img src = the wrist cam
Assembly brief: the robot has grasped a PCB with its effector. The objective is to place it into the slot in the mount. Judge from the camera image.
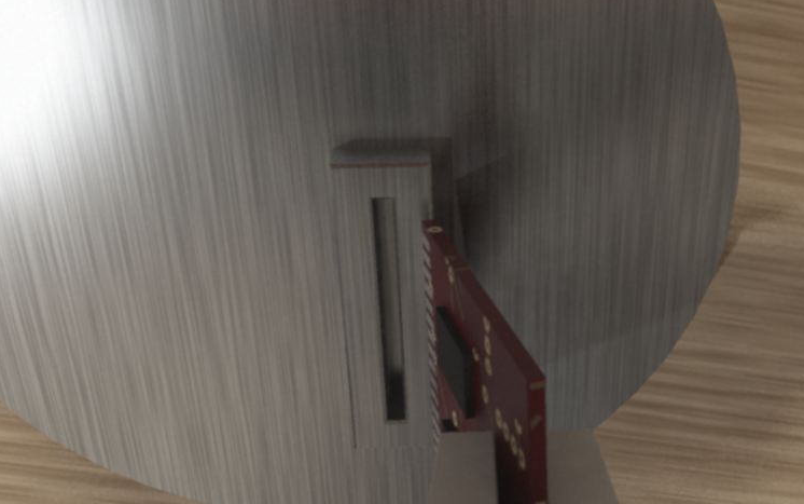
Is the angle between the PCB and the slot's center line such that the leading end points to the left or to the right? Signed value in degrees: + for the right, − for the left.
-14
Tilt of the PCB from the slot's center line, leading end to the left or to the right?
left
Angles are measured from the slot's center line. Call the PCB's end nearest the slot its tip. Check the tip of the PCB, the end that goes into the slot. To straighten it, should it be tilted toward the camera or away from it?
Toward the camera
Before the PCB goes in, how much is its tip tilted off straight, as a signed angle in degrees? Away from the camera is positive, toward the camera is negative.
+10°
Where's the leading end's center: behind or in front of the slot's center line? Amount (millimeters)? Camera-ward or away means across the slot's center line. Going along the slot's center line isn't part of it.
0.7 mm behind
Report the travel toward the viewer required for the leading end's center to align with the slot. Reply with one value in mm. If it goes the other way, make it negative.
+0.7
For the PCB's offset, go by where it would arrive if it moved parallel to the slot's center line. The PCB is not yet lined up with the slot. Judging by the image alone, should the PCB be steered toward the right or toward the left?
Toward the left
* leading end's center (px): (434, 343)
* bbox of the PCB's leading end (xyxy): [420, 218, 446, 458]
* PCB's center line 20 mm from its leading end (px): (479, 428)
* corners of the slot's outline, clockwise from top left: (371, 200), (391, 200), (405, 421), (386, 422)
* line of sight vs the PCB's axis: 30 degrees
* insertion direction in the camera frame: [-0.04, -0.45, 0.89]
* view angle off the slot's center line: 34 degrees
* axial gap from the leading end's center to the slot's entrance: 3.8 mm
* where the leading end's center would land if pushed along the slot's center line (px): (435, 325)
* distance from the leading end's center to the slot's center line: 5.8 mm
